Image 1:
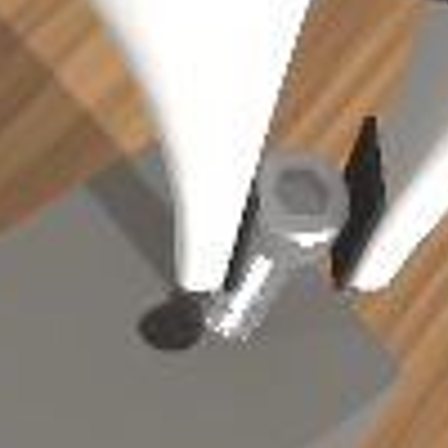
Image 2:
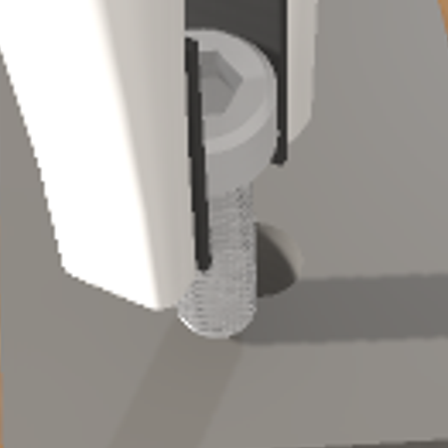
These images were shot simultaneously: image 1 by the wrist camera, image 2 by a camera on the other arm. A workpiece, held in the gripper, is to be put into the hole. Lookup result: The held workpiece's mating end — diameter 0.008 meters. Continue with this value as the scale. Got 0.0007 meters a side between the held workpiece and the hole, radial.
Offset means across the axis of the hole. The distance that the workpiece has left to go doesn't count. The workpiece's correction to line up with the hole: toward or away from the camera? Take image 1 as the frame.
Toward
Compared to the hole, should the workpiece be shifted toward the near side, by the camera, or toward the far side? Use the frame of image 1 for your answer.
Toward the near side, 2 mm.
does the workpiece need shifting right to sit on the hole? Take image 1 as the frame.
no
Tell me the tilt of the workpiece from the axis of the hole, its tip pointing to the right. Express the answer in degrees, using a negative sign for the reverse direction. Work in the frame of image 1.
-8
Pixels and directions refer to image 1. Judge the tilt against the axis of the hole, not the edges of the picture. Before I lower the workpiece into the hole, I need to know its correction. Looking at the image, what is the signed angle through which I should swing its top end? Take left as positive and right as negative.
8°
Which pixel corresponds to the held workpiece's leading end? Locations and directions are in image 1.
[230, 314]
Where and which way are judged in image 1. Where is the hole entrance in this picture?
[170, 321]
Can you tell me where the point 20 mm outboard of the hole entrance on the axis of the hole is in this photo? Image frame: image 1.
[179, 253]
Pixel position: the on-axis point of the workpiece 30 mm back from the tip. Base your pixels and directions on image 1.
[290, 210]
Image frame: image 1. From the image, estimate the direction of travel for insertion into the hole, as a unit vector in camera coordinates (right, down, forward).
[0.01, 0.43, 0.90]
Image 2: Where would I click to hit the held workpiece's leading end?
[216, 304]
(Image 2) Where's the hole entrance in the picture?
[255, 259]
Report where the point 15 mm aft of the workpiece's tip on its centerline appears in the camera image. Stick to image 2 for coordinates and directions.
[209, 220]
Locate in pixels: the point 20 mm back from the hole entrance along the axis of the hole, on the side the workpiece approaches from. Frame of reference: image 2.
[270, 125]
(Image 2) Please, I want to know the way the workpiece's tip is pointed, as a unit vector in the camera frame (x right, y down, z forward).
[0.05, 0.50, 0.86]
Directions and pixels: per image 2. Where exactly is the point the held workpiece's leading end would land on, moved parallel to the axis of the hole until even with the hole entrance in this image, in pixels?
[216, 315]
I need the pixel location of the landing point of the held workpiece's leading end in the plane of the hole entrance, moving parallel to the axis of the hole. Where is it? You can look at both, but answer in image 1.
[229, 320]
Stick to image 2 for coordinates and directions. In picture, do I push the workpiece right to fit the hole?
Yes
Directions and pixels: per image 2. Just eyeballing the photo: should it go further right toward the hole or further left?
It should go further right.
